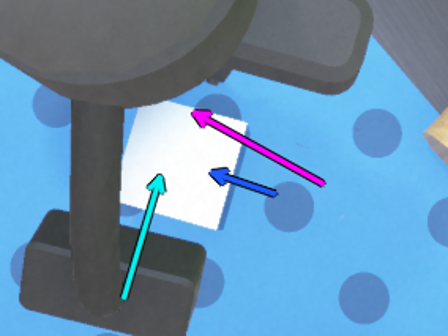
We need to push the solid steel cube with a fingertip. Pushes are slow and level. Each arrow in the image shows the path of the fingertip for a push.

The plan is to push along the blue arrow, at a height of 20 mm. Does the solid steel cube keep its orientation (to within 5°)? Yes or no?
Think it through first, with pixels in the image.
The push goes from (274, 193) to (212, 173).
In the image, it goes mostly left.
The center of mass is at (184, 164).
The push's line passes through the center of mass.
Pushing left, through the center of mass, slides it with almost no turn.
Answer: Yes
